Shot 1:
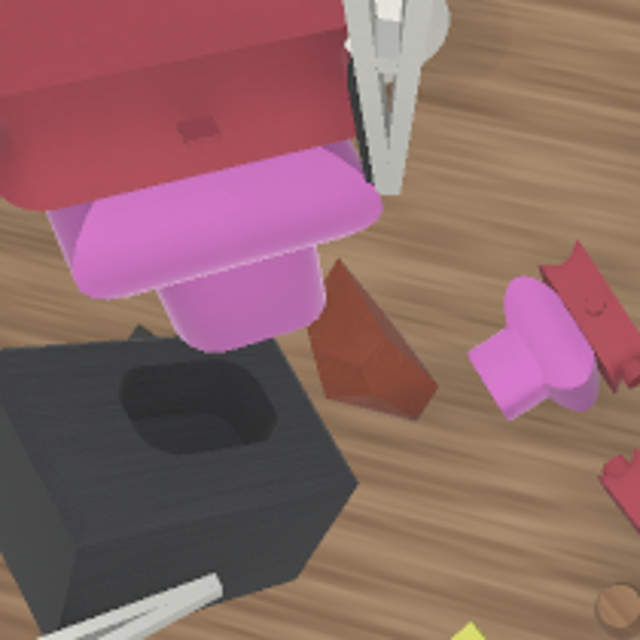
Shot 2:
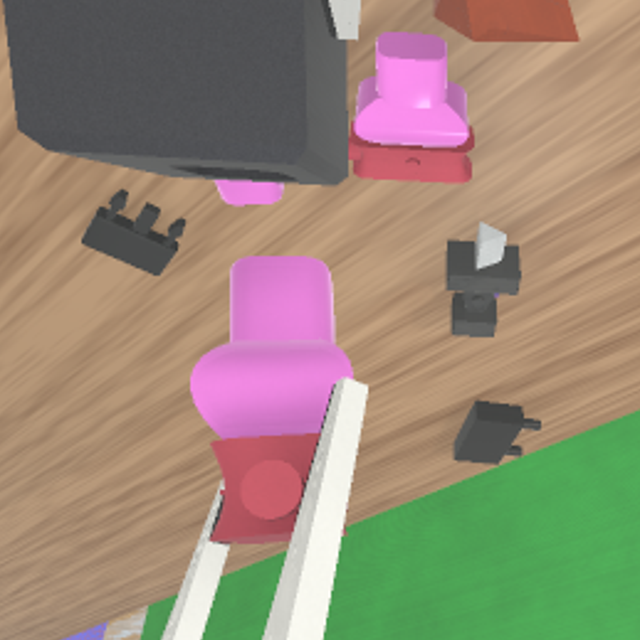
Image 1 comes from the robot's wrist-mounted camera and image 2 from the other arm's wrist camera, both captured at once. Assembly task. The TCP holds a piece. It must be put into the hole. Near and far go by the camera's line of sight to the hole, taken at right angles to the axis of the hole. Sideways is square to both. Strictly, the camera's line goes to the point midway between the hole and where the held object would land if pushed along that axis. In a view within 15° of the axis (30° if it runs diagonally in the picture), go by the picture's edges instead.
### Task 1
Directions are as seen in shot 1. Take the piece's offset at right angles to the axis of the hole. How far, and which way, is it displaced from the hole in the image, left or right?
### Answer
1 mm right
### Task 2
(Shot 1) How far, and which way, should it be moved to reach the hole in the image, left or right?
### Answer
1 mm left
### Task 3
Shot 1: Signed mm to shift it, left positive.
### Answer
1 mm
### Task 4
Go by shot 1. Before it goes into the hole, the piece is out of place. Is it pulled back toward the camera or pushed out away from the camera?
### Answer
Pushed out
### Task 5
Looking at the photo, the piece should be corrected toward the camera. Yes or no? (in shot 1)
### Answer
Yes
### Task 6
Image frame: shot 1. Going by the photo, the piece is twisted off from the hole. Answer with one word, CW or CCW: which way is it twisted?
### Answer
CW
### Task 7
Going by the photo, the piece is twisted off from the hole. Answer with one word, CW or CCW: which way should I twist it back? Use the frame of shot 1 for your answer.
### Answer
CCW
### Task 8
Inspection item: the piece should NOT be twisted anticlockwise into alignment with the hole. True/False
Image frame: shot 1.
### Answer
False
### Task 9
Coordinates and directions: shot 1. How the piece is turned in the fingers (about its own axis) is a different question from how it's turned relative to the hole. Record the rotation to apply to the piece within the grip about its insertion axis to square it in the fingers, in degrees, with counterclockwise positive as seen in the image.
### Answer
-26°
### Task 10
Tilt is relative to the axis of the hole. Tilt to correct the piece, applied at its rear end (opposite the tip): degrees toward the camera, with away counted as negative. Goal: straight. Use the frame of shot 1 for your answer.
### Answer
-14°
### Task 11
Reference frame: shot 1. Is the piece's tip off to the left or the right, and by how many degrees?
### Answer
The right, 23°
